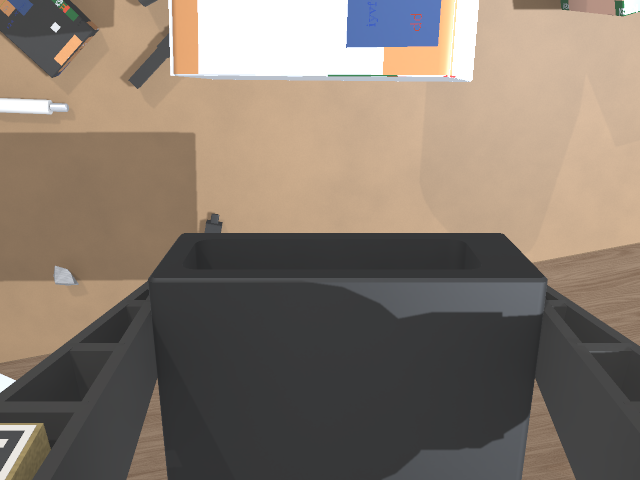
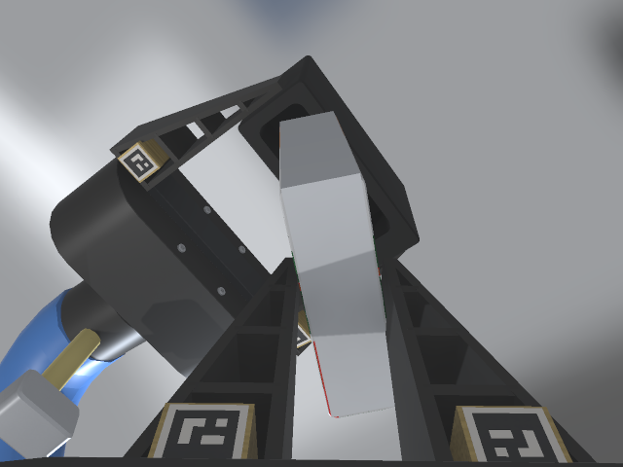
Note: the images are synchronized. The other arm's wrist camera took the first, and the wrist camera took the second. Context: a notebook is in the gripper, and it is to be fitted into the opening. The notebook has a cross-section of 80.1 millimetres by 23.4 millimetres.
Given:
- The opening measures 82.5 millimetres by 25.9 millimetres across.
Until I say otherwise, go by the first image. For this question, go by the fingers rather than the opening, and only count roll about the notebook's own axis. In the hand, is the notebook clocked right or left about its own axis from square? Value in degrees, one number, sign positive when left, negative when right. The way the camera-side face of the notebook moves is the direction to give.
-11
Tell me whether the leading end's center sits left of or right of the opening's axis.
Left
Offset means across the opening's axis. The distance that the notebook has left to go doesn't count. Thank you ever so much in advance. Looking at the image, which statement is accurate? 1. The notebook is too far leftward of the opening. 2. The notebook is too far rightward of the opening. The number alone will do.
1
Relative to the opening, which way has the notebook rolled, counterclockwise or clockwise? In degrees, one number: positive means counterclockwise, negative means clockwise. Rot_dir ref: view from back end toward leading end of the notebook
-26
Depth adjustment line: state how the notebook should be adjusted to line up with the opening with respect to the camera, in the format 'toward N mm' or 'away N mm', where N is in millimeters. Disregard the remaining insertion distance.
toward 2.9 mm
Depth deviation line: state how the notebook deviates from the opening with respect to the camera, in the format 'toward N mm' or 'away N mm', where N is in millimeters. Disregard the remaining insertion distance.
away 2.9 mm
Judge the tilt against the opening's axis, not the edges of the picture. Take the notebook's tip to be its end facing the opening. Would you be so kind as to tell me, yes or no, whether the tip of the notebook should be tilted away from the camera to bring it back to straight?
Yes
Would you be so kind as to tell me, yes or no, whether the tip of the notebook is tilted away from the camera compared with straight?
No
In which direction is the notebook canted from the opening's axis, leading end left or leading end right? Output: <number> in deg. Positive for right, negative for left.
-2
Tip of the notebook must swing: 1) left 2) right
2
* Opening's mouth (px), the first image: [331, 253]
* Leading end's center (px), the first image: [315, 78]
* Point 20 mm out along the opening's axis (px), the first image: [331, 185]
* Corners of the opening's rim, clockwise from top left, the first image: [197, 239], [463, 239], [485, 269], [178, 269]
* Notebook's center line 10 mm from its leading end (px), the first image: [316, 39]
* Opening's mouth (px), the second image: [327, 181]
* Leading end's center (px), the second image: [324, 209]
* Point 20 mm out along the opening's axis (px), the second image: [326, 195]
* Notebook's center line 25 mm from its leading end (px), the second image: [329, 232]
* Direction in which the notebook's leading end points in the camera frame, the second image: [-0.05, -0.40, 0.92]
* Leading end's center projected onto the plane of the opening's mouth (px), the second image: [326, 170]
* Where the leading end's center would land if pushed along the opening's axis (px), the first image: [315, 249]
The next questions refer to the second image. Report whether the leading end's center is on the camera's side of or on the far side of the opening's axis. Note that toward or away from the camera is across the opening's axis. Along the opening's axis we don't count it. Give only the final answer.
Camera's side
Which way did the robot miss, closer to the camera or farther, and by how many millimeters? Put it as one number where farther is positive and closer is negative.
-5.4 mm
